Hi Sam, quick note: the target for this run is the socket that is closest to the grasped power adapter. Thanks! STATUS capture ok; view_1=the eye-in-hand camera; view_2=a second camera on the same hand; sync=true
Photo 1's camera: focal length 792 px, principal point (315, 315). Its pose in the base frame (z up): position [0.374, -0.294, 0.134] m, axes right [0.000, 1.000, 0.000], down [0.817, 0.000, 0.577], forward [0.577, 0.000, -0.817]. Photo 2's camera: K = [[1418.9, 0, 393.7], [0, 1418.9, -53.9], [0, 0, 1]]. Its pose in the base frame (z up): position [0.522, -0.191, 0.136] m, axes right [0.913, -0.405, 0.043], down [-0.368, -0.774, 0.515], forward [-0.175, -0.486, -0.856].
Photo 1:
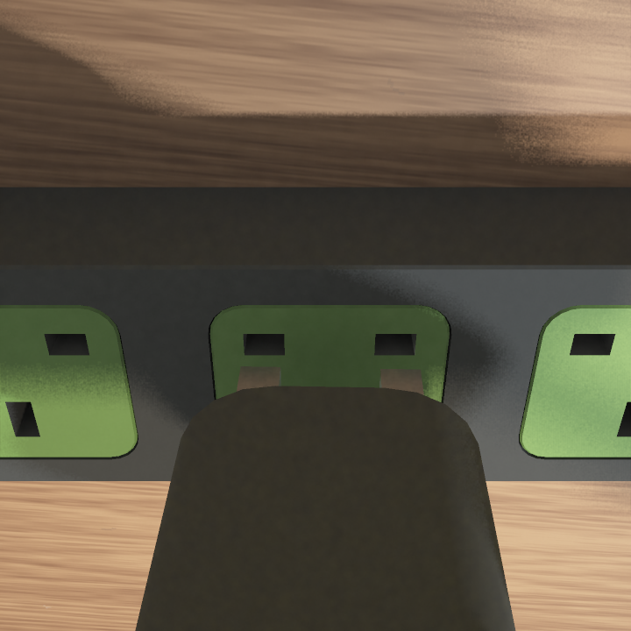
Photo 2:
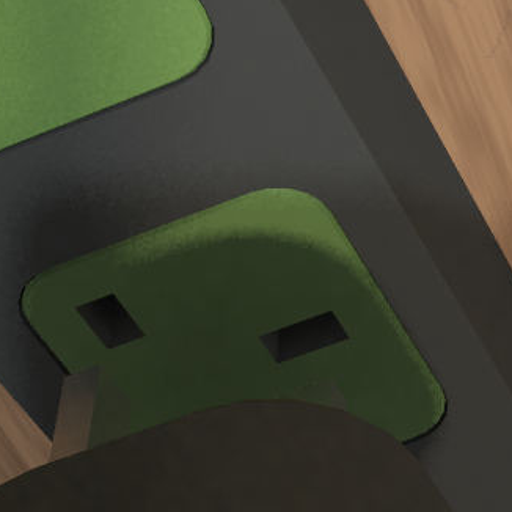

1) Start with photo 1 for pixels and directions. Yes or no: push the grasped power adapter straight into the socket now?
Yes. It's lined up and straight, so guide it straight in.
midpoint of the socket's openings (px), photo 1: (329, 387)
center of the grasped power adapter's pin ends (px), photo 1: (329, 419)
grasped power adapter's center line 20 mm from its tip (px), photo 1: (328, 513)
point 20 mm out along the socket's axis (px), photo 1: (330, 472)
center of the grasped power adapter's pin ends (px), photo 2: (236, 421)
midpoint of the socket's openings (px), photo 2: (240, 359)
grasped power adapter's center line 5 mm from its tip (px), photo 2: (234, 463)
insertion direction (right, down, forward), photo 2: [-0.04, -0.52, 0.86]
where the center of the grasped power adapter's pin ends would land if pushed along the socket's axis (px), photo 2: (240, 360)
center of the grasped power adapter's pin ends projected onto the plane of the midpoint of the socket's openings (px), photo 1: (329, 387)
